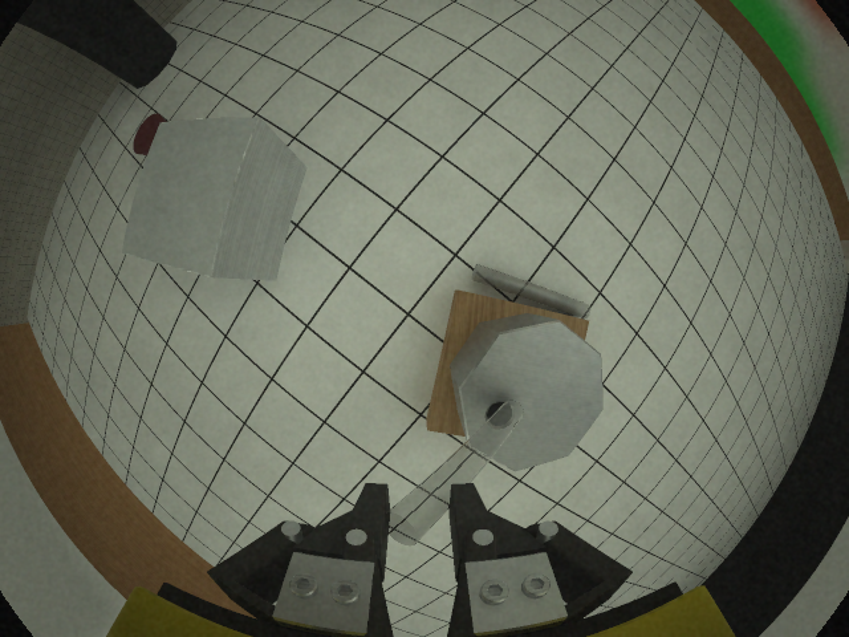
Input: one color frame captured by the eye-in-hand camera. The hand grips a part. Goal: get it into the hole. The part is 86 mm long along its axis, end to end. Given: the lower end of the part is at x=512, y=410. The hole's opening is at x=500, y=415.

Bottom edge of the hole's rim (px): x=499, y=426
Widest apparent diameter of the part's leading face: 21 px
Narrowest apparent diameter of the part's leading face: 19 px
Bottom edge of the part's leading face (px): x=512, y=420
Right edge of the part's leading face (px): x=523, y=412
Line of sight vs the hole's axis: 27°
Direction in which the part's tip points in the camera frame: [0.55, -0.11, 0.83]
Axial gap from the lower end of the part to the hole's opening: 5.1 mm
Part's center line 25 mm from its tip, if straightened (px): x=530, y=433
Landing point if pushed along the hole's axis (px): x=510, y=406
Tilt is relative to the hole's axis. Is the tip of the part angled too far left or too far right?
Too far right
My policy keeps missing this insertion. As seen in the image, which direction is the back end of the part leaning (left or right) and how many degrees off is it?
Left, 34 degrees
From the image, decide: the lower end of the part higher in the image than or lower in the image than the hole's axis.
Higher
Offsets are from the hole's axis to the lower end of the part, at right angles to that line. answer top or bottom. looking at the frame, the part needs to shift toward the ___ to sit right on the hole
bottom
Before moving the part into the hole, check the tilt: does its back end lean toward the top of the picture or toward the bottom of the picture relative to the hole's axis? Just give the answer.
Down
